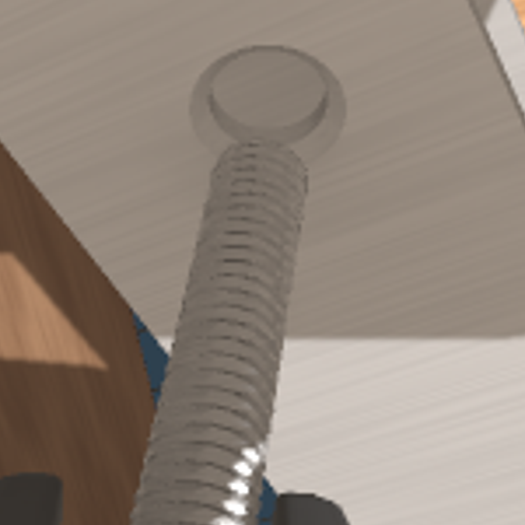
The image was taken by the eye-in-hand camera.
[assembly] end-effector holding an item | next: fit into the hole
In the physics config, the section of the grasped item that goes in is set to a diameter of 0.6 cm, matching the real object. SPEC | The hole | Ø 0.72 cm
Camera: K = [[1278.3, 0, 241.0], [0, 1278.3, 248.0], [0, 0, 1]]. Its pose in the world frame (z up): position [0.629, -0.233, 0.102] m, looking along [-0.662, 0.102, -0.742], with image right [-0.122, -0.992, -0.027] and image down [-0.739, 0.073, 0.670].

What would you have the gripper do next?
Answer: Swing the item's tail end 6.0 degrees right, pivoting on its tip. Move the item 4.5 mm closer to the camera. Then push it straight in.
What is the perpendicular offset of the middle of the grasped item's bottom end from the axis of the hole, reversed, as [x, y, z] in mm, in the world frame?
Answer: [4.4, -0.9, 0.0]
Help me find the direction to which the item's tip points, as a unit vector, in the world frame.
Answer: [-0.01, -0.10, -0.99]
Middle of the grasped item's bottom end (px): [261, 174]
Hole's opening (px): [267, 111]
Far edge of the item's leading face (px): [260, 210]
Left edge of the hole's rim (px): [207, 110]
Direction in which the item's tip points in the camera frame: [0.13, -0.66, 0.74]
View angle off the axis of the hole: 35.9 degrees
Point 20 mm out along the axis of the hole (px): [263, 357]
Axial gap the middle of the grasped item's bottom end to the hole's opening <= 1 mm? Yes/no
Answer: Yes
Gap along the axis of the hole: 0.4 mm
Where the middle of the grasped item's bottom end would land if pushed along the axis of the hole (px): [261, 169]
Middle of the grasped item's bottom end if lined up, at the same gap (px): [267, 115]
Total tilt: 6.0 degrees
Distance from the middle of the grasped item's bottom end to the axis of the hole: 4.5 mm
